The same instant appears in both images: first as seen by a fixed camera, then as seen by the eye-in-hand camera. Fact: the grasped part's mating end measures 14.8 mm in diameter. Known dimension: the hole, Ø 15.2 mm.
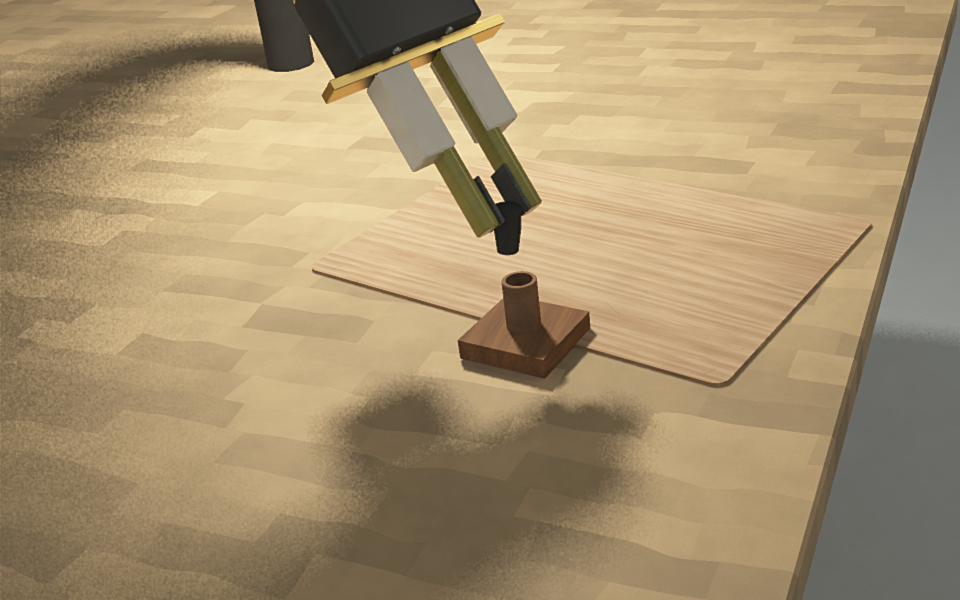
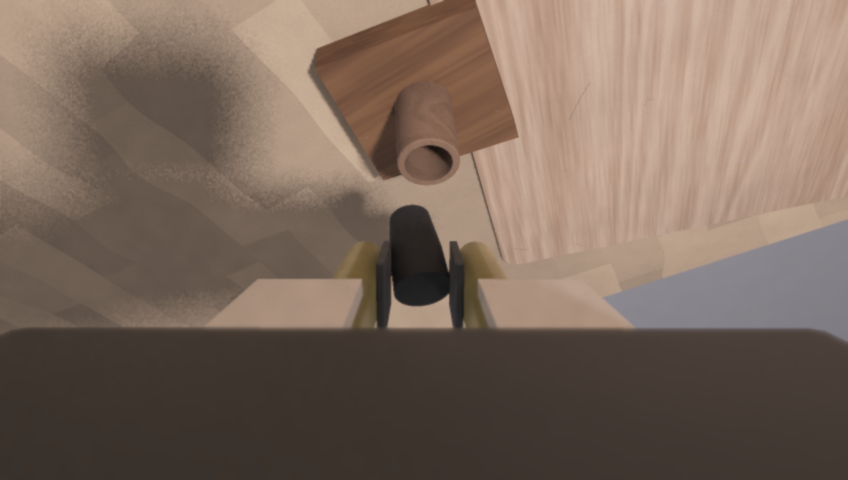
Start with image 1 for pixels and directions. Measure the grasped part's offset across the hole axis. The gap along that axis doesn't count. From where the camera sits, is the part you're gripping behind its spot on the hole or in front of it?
In front

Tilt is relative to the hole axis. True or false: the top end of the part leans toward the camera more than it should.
False

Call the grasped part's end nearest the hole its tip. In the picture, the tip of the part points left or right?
left

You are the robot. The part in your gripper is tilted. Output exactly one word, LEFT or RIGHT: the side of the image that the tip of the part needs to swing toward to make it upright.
RIGHT

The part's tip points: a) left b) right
a

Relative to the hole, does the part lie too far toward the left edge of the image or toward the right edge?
It lies too far toward the left edge.

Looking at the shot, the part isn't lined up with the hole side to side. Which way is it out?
Left
